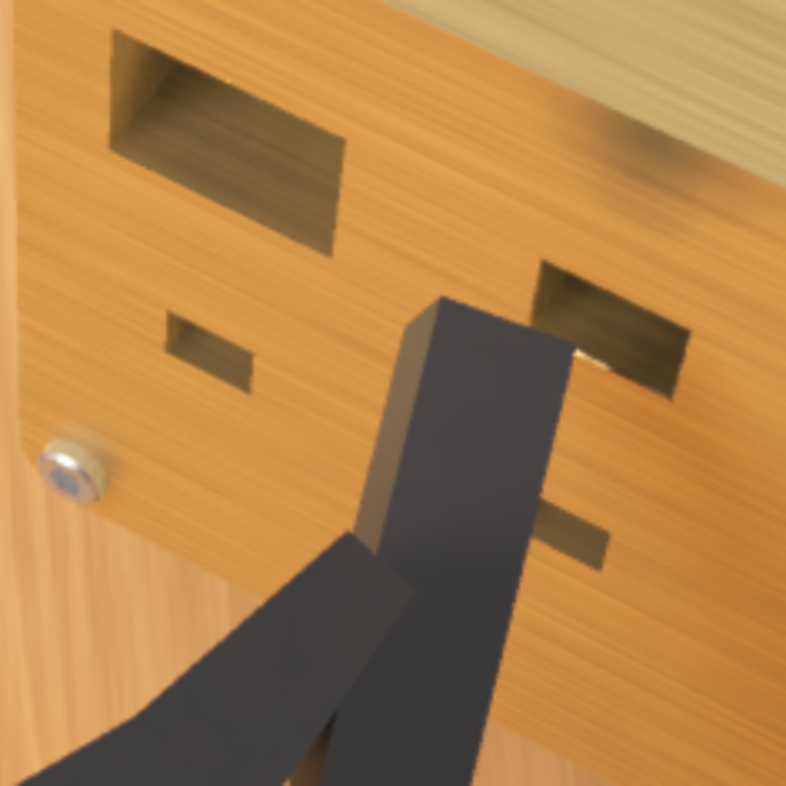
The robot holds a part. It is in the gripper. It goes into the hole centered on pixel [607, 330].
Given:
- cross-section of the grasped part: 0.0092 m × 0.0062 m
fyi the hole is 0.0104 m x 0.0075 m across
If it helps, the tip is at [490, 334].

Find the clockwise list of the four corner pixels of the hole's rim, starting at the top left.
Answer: [543, 260], [689, 331], [671, 399], [528, 329]
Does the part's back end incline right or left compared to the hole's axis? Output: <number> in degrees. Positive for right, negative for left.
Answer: +19
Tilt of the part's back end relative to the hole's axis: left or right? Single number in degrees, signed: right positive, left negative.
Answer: +19
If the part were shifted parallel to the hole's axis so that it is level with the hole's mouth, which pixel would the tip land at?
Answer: [560, 233]
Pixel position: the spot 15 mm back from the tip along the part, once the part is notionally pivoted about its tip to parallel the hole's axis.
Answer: [369, 507]
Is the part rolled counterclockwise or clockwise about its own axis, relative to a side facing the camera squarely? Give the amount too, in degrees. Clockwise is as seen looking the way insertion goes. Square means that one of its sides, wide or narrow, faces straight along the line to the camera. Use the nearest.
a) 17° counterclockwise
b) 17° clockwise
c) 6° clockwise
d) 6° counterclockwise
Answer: b
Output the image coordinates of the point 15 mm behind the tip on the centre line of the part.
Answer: [435, 558]
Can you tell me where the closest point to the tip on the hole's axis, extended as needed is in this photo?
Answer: [539, 431]
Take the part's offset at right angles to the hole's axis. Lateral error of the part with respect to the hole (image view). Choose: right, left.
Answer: Left
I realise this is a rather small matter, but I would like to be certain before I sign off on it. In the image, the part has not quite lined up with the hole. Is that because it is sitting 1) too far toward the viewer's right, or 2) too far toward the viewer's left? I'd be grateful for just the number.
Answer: 2
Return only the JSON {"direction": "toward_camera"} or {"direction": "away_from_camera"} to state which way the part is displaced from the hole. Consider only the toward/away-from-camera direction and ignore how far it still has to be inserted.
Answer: {"direction": "toward_camera"}
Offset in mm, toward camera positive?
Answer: 5.9 mm
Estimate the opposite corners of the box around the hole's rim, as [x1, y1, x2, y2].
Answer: [528, 260, 689, 399]
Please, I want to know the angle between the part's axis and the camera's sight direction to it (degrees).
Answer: 67
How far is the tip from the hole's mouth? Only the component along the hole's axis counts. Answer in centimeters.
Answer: 0.92 cm
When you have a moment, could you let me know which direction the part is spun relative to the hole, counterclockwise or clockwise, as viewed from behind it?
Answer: Clockwise
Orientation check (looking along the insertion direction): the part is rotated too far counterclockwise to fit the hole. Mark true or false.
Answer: False
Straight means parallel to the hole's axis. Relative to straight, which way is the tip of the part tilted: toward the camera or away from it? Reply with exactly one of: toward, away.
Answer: toward
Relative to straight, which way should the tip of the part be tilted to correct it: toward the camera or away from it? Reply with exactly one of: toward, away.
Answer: away
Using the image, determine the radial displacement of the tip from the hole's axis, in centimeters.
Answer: 0.84
